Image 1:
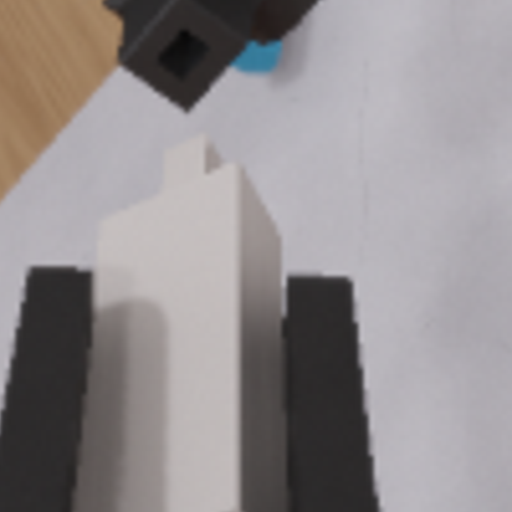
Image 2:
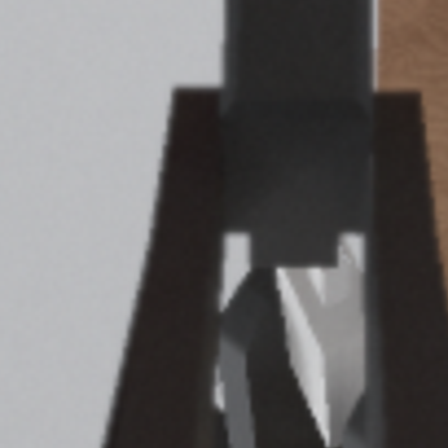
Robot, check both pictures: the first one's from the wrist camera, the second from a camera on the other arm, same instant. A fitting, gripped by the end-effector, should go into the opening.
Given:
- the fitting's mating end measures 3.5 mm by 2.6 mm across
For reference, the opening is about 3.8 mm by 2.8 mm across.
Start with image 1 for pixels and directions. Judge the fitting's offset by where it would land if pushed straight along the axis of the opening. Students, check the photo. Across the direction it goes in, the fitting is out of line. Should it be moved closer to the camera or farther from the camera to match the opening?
Closer
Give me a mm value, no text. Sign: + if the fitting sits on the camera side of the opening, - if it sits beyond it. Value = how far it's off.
-3
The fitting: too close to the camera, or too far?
Too far
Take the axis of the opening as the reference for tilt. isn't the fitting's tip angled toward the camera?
yes
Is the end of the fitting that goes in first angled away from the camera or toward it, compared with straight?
toward
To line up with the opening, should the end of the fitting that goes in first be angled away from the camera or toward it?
away
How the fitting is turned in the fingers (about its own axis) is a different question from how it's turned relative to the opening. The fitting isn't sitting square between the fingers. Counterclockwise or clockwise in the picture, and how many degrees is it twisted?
Counterclockwise, 28.8°
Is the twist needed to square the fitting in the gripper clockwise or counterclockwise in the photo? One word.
clockwise
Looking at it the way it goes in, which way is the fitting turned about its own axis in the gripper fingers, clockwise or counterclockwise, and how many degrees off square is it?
28.8° counterclockwise
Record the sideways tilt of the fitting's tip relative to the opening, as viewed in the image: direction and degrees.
Left, 1.8°
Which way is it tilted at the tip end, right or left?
left
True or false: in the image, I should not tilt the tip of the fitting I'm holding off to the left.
True
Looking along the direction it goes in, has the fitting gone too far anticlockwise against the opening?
No
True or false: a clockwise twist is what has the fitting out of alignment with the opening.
True
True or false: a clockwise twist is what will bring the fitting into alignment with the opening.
False
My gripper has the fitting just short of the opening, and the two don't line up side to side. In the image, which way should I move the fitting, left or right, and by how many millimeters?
Left, 2 mm
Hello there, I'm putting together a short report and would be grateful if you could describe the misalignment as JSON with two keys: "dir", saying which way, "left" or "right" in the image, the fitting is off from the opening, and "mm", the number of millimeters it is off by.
{"dir": "right", "mm": 2}
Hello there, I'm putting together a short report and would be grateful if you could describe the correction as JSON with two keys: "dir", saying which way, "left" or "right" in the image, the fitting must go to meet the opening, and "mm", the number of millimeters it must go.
{"dir": "left", "mm": 2}
